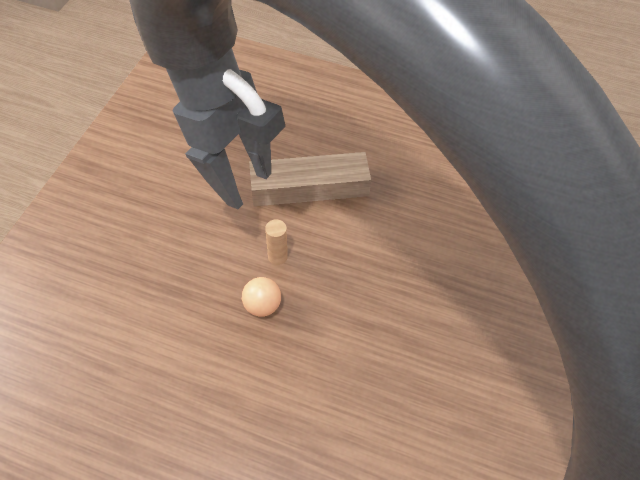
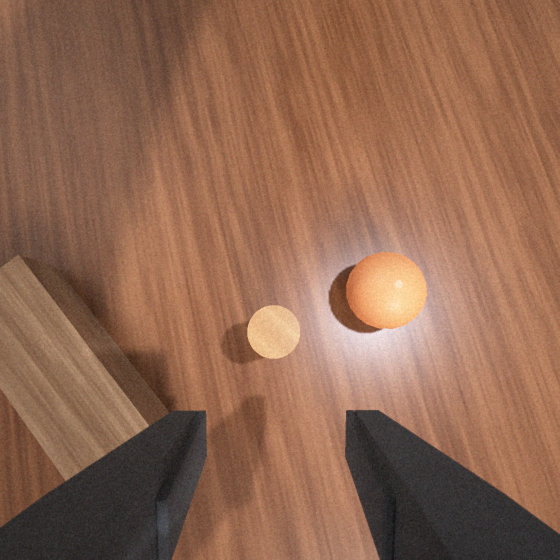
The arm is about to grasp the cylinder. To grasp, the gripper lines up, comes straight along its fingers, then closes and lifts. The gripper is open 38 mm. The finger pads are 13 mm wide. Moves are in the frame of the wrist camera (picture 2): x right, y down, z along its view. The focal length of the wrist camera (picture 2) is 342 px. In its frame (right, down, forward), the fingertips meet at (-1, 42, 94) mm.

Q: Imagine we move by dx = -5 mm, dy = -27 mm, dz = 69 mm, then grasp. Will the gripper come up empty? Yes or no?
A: No

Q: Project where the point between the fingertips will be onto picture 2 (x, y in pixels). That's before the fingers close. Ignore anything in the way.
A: (267, 310)

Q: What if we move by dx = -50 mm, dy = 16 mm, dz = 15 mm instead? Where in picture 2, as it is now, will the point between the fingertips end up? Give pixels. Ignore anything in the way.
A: (119, 461)

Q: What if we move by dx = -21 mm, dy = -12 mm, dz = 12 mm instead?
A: (210, 375)

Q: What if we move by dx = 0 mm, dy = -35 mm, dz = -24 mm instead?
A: (274, 315)
